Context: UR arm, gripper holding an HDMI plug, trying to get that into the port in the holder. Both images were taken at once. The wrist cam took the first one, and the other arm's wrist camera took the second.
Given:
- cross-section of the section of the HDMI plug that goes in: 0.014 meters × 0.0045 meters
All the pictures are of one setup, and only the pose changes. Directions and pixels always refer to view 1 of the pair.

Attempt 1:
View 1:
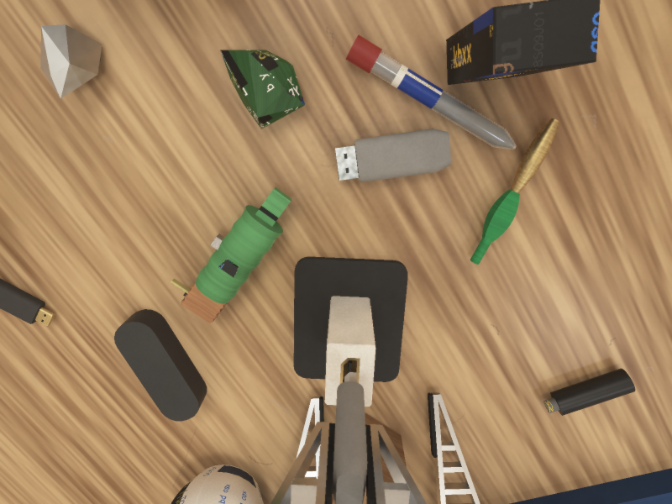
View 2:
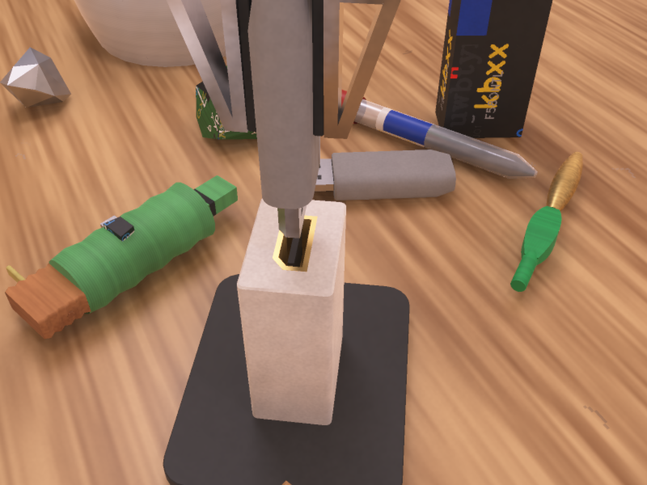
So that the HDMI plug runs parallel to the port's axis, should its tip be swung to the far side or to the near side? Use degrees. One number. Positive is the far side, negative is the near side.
0
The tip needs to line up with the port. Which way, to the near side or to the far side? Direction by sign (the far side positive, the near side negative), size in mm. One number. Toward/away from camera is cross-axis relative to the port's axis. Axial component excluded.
0.0
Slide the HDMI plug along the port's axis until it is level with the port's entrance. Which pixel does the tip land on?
x=349, y=376

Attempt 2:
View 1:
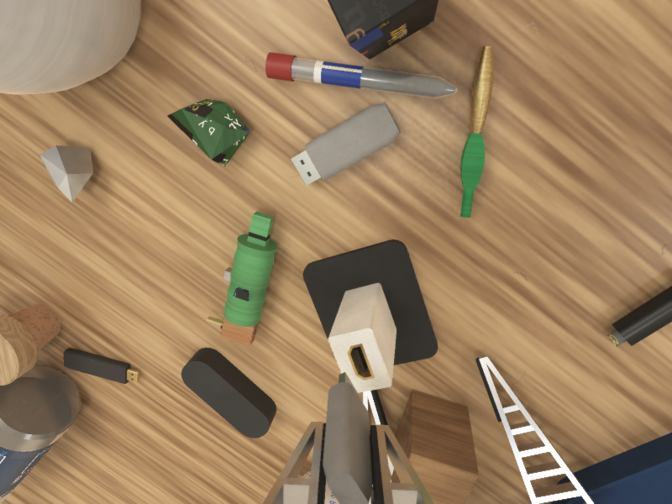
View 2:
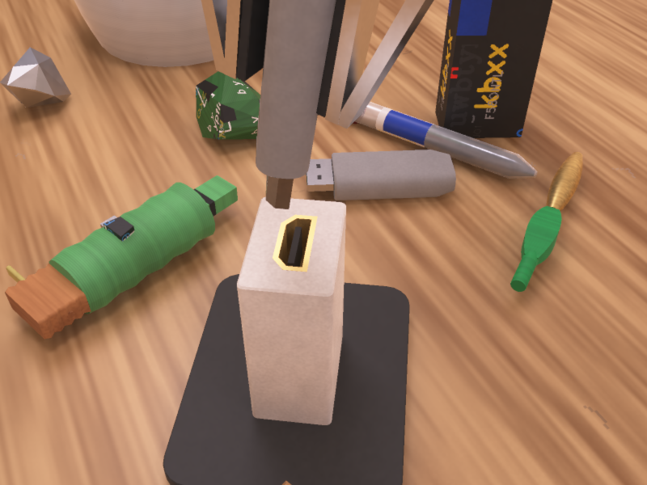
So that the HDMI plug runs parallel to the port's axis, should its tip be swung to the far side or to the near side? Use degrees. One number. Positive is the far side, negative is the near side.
-4
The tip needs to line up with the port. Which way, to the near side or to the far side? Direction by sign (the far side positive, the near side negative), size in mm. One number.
-1.9
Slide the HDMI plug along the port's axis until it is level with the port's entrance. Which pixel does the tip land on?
x=353, y=365

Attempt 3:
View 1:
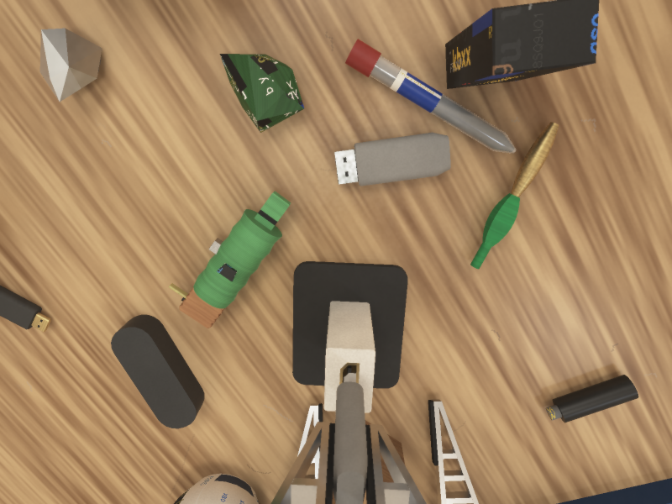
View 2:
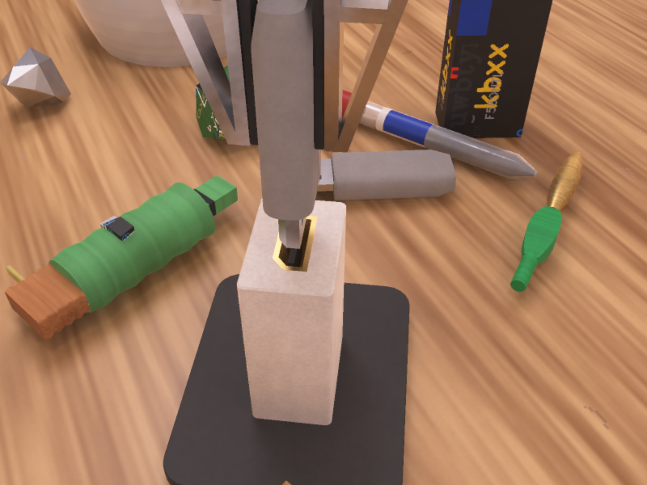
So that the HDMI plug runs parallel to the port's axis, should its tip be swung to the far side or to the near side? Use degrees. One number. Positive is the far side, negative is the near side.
0
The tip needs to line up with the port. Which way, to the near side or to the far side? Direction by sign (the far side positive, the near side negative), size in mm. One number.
0.0
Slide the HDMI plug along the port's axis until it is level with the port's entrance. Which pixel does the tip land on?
x=349, y=381
